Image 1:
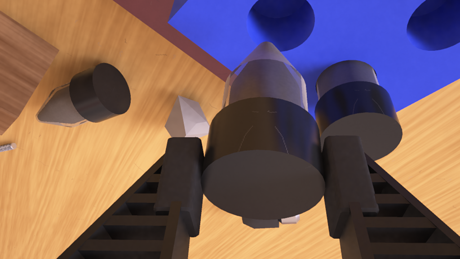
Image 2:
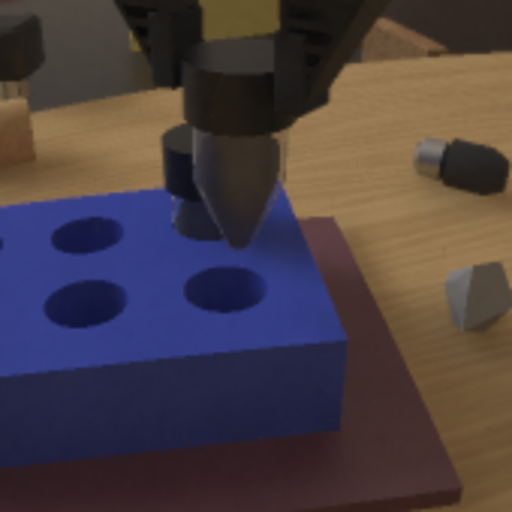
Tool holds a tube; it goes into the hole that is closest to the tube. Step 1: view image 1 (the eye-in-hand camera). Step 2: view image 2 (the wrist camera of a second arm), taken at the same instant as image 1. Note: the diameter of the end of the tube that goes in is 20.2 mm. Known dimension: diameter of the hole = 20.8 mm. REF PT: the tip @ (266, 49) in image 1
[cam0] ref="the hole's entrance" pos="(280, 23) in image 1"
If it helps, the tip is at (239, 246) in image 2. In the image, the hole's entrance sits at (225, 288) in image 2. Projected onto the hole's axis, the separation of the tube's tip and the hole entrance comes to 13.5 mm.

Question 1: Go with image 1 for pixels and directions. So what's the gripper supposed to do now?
Shift the tube 4 mm to the right and 1 mm further from the camera. Then guide it straight in.
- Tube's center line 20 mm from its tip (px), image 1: (264, 97)
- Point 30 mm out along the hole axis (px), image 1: (285, 89)
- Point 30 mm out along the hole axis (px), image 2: (222, 177)
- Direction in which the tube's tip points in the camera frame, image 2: [-0.03, 0.72, 0.69]
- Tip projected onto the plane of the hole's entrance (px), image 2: (239, 295)
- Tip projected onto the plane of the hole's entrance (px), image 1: (265, 22)
